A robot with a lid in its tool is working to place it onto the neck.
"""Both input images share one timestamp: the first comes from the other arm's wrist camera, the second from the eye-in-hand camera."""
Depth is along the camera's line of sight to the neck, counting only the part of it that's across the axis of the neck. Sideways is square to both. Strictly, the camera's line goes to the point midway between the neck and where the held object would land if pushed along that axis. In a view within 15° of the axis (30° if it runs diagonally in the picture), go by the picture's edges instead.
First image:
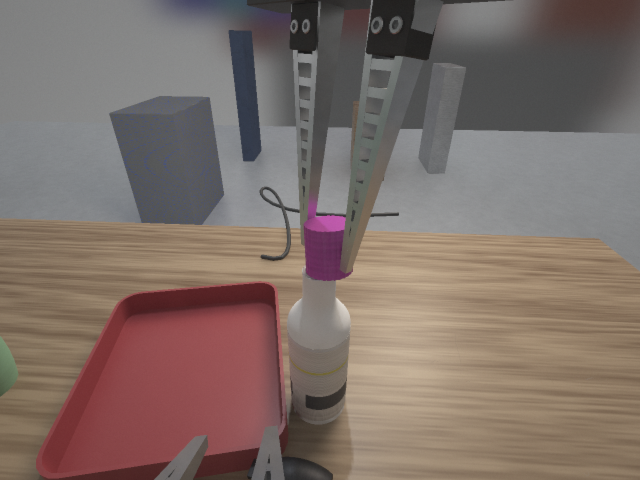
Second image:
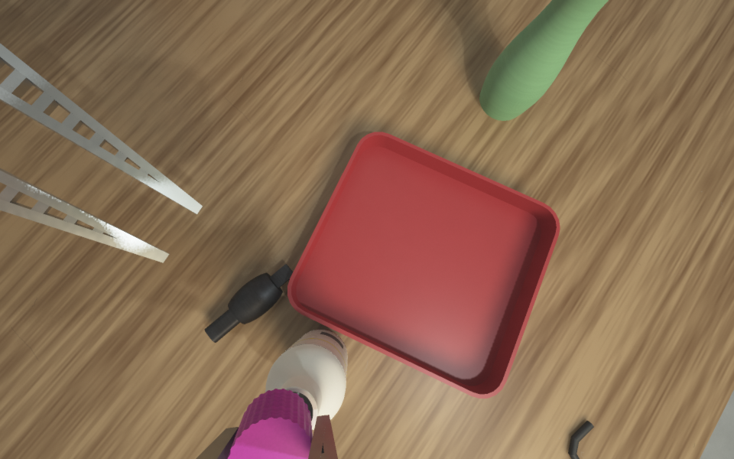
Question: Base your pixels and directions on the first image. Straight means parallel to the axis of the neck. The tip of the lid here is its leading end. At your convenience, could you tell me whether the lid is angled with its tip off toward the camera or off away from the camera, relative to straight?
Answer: Toward
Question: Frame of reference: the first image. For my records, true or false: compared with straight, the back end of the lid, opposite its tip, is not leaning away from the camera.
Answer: False
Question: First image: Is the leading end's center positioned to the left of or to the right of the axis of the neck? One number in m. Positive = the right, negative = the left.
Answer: 0.0054
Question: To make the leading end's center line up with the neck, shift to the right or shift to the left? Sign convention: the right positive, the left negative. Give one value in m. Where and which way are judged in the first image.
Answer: -0.0054
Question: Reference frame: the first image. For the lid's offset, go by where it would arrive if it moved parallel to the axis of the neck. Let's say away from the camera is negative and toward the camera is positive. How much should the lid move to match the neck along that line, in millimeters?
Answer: -2.7 mm
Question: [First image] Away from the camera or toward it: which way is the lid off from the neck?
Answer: toward
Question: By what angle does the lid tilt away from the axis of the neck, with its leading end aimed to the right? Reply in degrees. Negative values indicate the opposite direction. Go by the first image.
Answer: 2.5
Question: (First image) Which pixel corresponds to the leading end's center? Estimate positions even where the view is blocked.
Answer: (329, 269)
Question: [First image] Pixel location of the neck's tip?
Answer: (319, 269)
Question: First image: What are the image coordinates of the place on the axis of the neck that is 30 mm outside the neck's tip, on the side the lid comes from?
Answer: (319, 220)
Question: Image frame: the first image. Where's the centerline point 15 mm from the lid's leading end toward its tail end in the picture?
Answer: (328, 243)
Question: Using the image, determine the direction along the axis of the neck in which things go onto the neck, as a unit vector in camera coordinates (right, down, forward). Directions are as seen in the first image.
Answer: [-0.01, 0.86, 0.52]
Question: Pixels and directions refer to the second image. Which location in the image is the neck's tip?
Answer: (292, 413)
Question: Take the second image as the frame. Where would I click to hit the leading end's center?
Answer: (276, 424)
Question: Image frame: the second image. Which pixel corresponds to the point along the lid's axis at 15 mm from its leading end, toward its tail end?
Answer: (274, 444)
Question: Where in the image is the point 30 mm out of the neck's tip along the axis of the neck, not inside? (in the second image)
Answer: (274, 449)
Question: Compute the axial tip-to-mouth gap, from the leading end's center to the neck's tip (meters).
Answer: 0.0022
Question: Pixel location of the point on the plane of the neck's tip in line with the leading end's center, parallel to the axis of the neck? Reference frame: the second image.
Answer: (277, 422)
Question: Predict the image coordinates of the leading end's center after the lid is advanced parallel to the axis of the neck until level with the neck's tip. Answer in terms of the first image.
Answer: (329, 273)
